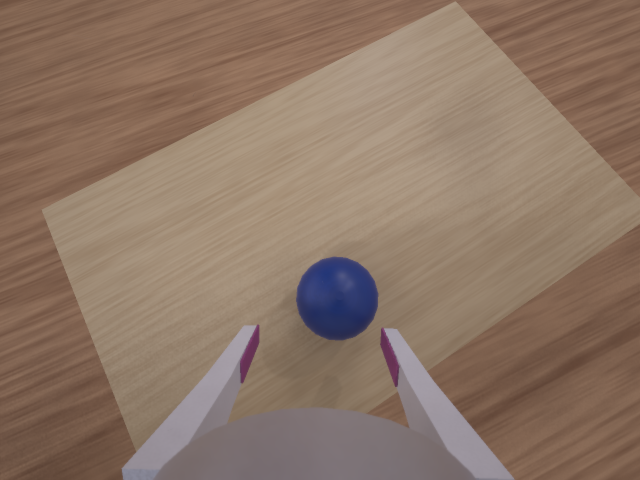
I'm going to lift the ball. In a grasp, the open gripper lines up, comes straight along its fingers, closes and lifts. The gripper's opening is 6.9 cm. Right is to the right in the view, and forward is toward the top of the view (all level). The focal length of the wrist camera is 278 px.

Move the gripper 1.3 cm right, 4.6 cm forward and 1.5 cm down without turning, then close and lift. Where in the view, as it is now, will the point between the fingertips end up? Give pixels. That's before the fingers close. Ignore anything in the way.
(340, 259)

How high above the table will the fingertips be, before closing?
2.5 cm

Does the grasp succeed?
No.
